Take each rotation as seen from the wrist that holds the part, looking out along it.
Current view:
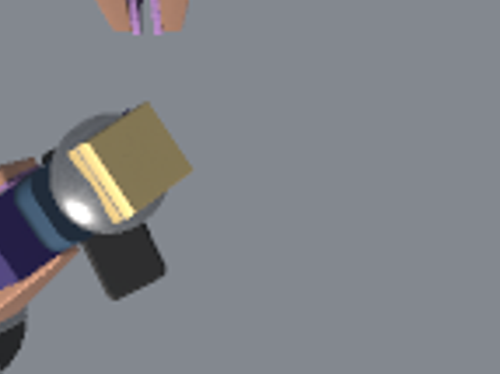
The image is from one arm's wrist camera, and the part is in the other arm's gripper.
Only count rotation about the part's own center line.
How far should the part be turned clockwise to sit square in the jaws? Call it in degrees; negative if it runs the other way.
-9

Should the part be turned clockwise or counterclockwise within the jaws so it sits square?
Counterclockwise

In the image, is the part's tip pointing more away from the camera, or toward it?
Toward
